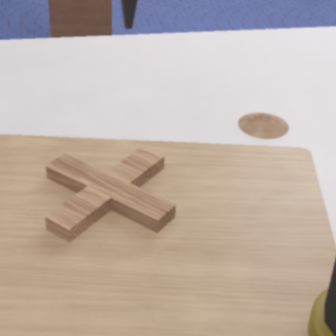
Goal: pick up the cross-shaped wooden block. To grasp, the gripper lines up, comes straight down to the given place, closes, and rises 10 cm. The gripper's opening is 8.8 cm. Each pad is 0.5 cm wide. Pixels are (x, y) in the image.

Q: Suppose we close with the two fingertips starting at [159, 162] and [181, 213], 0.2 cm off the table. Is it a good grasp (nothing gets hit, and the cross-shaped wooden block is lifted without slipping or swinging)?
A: No.
